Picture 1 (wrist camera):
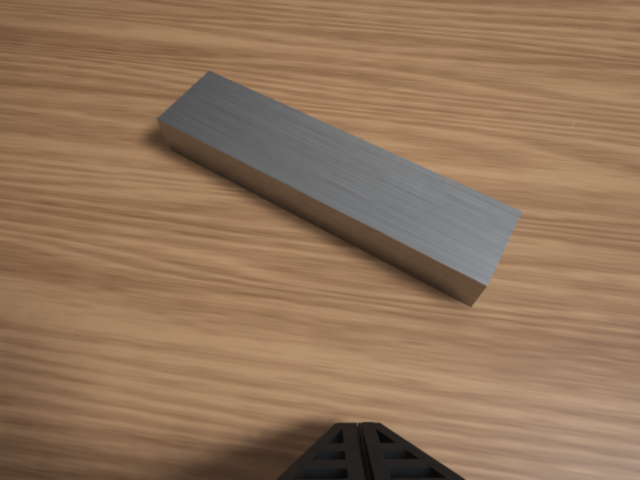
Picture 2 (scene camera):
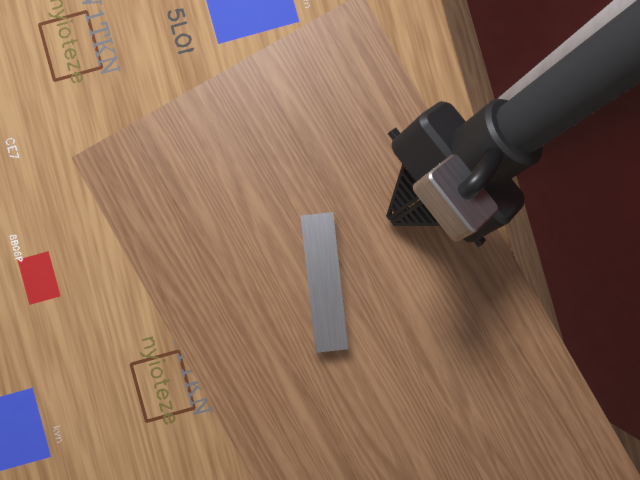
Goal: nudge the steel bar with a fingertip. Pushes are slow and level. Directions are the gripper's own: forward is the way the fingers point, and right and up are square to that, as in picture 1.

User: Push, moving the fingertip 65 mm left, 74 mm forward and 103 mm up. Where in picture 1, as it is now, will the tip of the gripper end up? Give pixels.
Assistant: (188, 108)

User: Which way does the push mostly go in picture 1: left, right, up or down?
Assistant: up

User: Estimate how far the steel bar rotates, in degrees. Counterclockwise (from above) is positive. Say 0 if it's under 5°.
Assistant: -11
